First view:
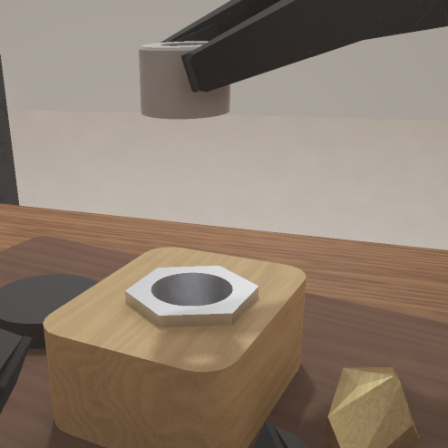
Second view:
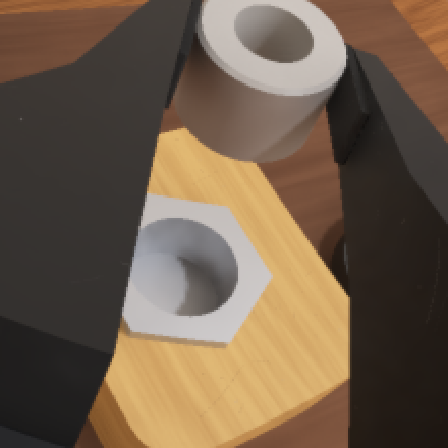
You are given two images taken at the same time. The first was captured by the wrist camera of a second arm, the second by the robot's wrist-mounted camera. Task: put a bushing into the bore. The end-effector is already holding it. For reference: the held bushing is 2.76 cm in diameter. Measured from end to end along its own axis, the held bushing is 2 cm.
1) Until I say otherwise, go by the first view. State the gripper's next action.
Shift the bushing 1.3 mm to the right and 4.0 mm away from the viewer. Then push it straight in.
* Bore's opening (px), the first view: (191, 288)
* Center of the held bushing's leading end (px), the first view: (185, 111)
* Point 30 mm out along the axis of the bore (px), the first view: (190, 207)
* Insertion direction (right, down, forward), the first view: [0.04, 0.92, 0.39]
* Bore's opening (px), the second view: (183, 265)
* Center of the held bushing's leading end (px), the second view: (243, 104)
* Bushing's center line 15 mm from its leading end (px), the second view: (266, 51)
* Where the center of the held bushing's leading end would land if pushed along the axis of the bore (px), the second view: (173, 252)
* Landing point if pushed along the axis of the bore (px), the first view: (188, 293)
